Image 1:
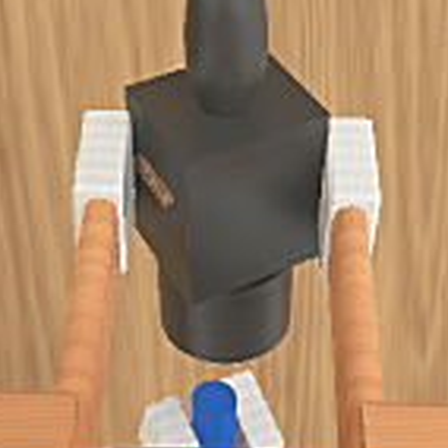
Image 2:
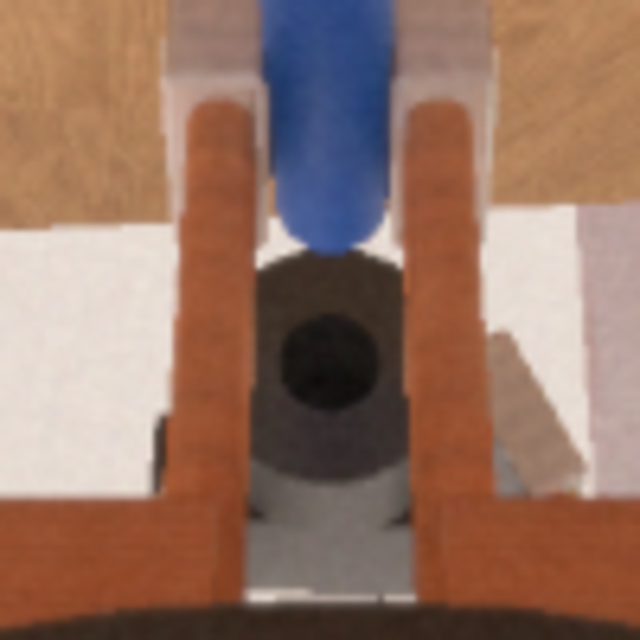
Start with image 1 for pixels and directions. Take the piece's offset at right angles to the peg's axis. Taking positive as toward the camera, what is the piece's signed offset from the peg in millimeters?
+1.9 mm
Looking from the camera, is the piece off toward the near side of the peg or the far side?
Near side
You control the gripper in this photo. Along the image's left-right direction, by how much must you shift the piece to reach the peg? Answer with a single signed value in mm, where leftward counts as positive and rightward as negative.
+1.4 mm
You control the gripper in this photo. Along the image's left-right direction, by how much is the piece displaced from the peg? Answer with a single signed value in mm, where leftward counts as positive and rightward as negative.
-1.4 mm
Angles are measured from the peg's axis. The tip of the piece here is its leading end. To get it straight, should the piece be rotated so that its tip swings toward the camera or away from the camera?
Away from the camera
